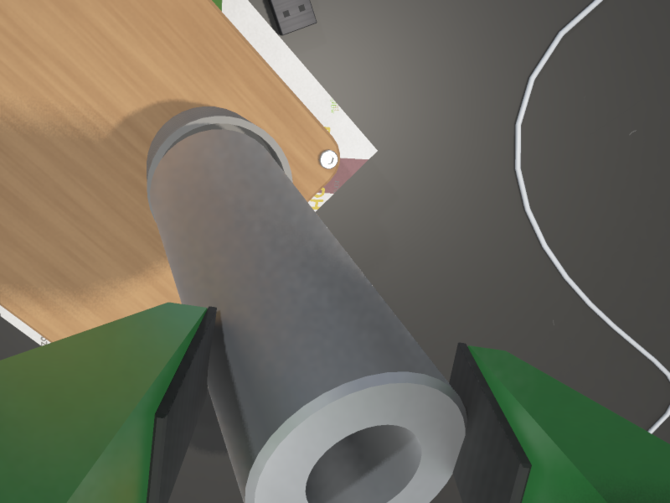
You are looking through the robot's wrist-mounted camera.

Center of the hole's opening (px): (222, 189)
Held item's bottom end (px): (217, 192)
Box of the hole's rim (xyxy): [154, 123, 285, 252]
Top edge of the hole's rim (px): (218, 123)
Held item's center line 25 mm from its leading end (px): (244, 245)
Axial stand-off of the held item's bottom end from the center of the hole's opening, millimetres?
Unclear from nearly end-on: probably 0 to 14 mm. A look from the side would help.
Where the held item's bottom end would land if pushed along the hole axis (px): (214, 187)
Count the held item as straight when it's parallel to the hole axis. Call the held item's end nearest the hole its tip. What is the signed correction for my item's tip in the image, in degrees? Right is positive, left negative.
6°
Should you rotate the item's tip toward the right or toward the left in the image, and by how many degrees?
Toward the right, 6°
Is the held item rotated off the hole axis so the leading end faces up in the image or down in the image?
Up
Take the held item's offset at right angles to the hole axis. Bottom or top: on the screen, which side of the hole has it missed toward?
top
